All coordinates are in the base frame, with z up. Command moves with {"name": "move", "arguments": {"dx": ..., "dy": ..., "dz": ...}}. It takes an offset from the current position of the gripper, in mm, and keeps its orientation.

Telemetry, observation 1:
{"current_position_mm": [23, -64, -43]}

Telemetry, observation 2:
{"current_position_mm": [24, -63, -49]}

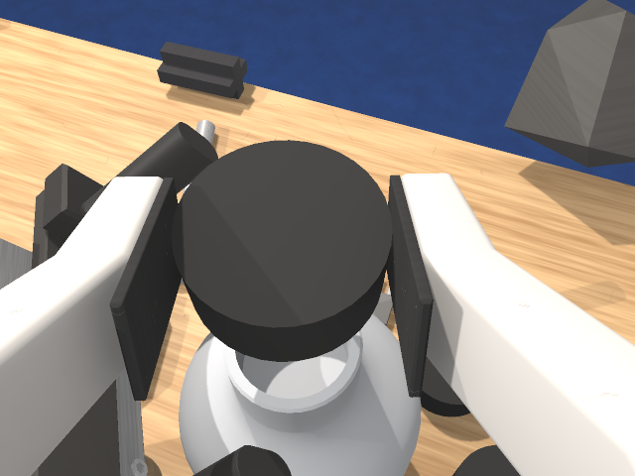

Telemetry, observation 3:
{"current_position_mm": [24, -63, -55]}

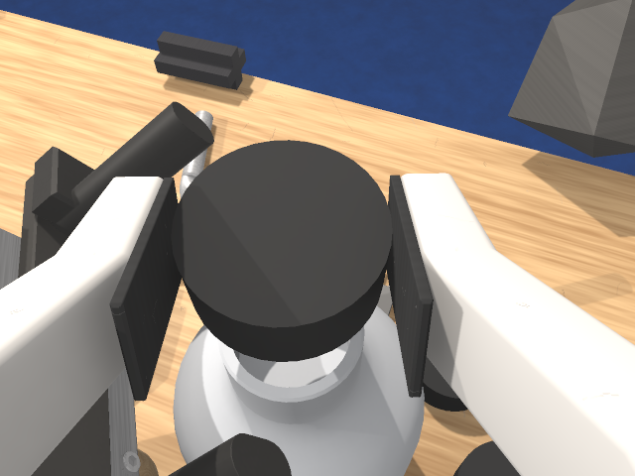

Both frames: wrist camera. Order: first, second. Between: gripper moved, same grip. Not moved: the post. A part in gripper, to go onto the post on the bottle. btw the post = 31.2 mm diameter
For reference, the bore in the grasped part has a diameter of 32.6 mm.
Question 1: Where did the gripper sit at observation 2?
[24, -63, -49]
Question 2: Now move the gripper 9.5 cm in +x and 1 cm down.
{"name": "move", "arguments": {"dx": 95, "dy": 0, "dz": -10}}
